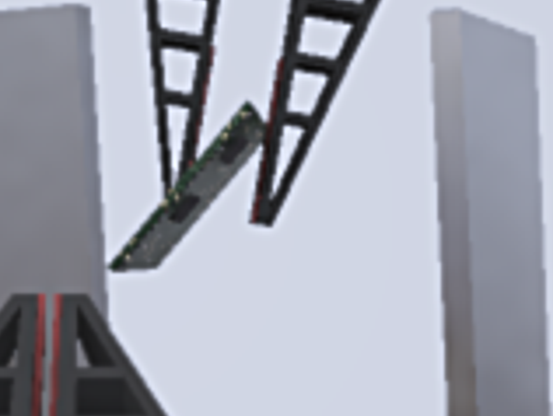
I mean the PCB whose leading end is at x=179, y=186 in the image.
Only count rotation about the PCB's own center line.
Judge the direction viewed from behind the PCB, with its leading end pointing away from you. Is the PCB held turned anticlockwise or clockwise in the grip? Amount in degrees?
30° anticlockwise

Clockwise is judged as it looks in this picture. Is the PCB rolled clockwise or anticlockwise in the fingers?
Clockwise

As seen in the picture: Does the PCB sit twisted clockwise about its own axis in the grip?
Yes

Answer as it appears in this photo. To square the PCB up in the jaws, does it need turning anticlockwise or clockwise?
Anticlockwise
